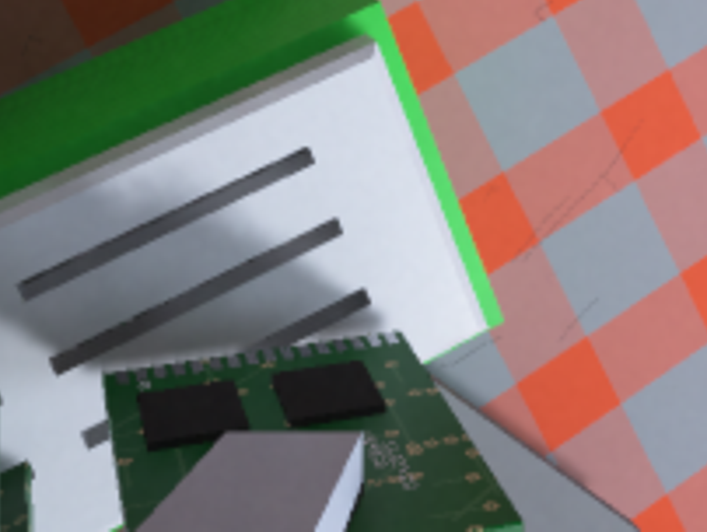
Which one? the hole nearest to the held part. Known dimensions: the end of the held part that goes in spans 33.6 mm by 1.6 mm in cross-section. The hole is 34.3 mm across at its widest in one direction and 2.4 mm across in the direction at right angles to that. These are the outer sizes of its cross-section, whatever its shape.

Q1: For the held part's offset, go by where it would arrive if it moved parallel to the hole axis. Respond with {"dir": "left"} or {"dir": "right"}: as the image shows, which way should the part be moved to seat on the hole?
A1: {"dir": "left"}

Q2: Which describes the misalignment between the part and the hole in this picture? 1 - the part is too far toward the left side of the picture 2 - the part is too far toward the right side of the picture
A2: 2

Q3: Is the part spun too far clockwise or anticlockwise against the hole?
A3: clockwise

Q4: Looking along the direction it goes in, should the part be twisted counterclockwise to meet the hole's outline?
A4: Yes.

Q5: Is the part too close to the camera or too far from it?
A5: Too close

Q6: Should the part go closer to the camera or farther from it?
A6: Farther

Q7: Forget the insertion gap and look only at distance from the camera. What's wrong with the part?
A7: Too close to the camera.
